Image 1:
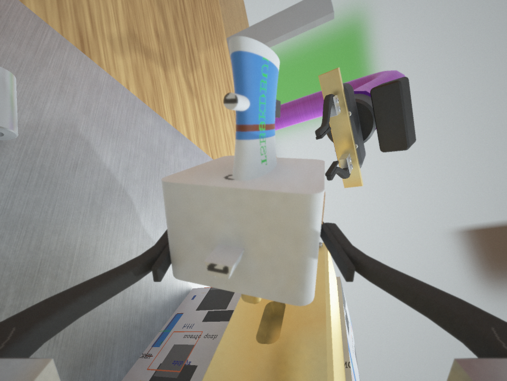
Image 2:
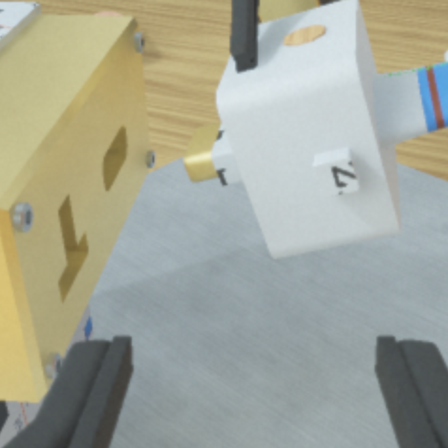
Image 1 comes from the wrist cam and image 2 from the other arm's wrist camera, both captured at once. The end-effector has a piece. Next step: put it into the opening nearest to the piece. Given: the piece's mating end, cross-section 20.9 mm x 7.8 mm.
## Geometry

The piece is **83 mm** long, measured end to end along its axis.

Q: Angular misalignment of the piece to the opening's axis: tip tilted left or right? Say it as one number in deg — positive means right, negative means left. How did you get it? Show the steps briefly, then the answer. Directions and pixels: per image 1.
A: Tip at (256, 285)
50 mm back along its center line: (257, 165)
If it were straight, that would be at (218, 169)
The difference has a component of 37.2 px right
At about 2.79 px/mm, that's 37.2 / 2.79 = 13.3 mm
Its back end leans asin(13.3 / 50) = 15° that way, so its tip points left
=> -15

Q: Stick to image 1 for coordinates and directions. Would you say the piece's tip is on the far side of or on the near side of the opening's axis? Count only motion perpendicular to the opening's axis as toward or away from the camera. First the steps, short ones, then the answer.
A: Image 1: tip at (256, 285), opening at (271, 320)
Image 2: tip at (194, 155), opening at (115, 157)
Let g be the gap along the axis, d the offset away from image 1's camera, and s the offset to the right in image 1
s ≈ -1.4 mm
In image 1 it looks 13.6 mm out along the axis: 0.76 g + 0.65 d + 0.01 s = 13.6
In image 2 it looks 20.3 mm out along the axis: 0.96 g - 0.16 d - 0.23 s = 20.3
Solving: g = 20.3 mm, d = -2.8 mm
=> near side

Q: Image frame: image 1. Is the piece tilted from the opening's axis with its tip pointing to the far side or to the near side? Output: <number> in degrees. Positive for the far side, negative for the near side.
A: +8

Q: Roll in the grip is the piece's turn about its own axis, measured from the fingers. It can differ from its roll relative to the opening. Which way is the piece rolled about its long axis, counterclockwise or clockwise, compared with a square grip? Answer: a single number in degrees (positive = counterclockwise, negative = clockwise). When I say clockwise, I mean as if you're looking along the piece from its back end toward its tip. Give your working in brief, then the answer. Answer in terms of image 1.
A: Across its tip, its midline runs from (248, 283) to (265, 287)
Square in the fingers, that would run from (247, 285) to (265, 285)
So it's rolled about 17° clockwise
=> -17

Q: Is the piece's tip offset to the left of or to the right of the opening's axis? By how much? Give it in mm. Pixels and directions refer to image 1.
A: 1.4 mm left
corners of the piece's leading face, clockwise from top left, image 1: (255, 269), (270, 272), (259, 305), (240, 300)
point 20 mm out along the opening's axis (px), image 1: (258, 281)
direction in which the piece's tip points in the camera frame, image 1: [0.00, 0.96, 0.29]
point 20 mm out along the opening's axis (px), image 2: (191, 160)
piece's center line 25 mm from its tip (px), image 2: (285, 132)
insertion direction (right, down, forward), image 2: [-0.99, -0.05, 0.10]
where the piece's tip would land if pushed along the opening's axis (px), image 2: (118, 151)
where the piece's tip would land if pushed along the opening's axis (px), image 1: (270, 325)

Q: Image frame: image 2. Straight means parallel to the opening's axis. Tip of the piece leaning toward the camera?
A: No

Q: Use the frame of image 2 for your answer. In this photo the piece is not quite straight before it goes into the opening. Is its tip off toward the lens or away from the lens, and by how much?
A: Away from the lens, 8°

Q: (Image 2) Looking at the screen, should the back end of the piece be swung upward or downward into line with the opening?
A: downward

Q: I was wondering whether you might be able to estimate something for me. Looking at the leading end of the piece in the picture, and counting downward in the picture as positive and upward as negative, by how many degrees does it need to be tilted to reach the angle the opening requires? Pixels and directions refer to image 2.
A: -15°
